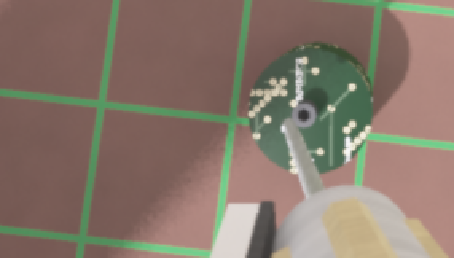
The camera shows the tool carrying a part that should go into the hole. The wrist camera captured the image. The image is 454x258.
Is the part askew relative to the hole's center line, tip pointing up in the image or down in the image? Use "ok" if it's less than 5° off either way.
ok
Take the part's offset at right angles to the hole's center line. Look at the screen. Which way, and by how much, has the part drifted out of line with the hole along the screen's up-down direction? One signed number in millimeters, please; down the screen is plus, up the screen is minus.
-1.0 mm
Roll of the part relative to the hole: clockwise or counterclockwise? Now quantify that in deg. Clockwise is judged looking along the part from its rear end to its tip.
Can't tell exactly from this view: probably between 25° clockwise and 5° counterclockwise. A closer look or another angle would help.
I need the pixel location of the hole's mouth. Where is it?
(303, 115)
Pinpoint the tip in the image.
(288, 124)
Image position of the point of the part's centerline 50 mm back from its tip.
(316, 194)
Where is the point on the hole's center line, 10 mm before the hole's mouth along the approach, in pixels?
(298, 124)
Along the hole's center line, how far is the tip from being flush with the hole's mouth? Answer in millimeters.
Unclear when looking along the axis: probably 4 to 21 mm. A look from the side would help.
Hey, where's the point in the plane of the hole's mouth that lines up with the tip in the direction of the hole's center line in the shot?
(296, 111)
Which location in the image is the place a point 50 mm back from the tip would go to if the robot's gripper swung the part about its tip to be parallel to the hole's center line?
(241, 198)
